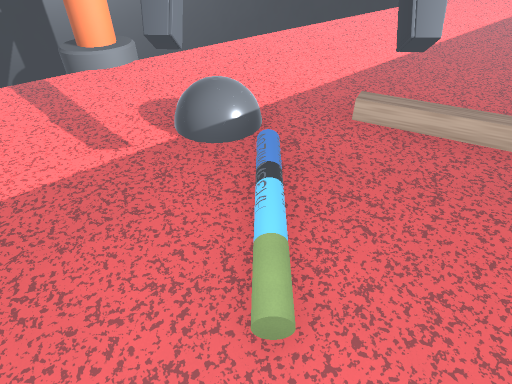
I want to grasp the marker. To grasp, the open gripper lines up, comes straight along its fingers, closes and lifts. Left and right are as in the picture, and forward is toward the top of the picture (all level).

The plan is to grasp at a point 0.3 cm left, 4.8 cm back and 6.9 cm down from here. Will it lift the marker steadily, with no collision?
No
